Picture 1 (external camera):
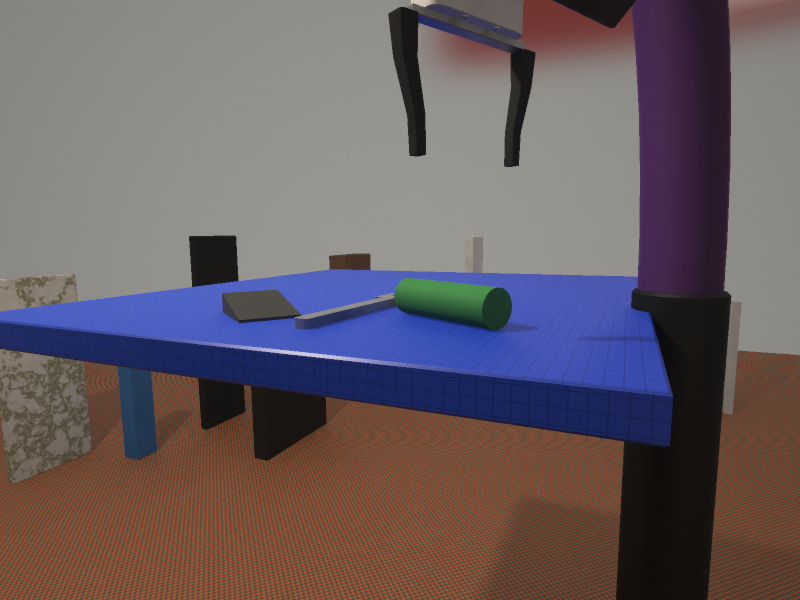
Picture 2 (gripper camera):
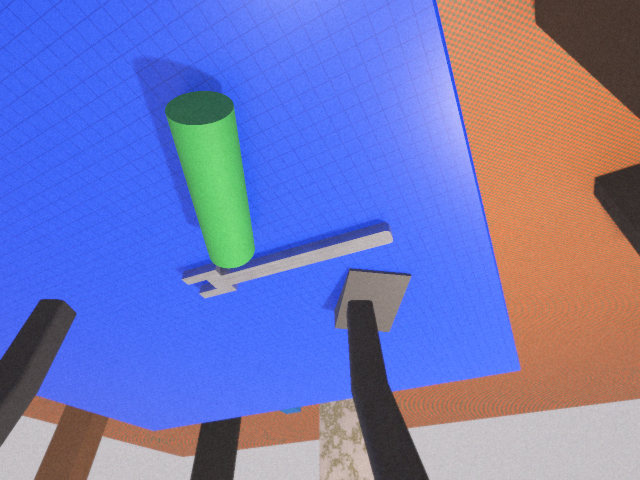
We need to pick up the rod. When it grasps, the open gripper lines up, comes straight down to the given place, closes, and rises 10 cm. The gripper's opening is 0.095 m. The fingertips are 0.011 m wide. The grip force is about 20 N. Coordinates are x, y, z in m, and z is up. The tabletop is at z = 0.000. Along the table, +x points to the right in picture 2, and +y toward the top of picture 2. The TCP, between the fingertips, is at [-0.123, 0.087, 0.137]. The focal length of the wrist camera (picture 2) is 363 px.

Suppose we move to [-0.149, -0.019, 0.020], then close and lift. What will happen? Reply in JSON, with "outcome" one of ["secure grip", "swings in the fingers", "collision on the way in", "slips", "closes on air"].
{"outcome": "secure grip"}

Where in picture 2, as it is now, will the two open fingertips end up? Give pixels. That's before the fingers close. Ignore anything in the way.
[175, 246] and [298, 246]

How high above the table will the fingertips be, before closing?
0.020 m

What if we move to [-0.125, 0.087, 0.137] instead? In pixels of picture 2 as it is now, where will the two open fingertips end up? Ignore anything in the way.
[64, 307] and [340, 308]

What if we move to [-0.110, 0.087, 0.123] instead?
[123, 275] and [381, 276]

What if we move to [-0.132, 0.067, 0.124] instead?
[88, 306] and [321, 307]

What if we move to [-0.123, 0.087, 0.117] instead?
[94, 261] and [344, 262]

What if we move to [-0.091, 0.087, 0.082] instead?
[197, 199] and [411, 200]

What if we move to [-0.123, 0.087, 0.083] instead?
[125, 201] and [340, 202]

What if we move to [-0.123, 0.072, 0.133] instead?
[95, 320] and [344, 320]
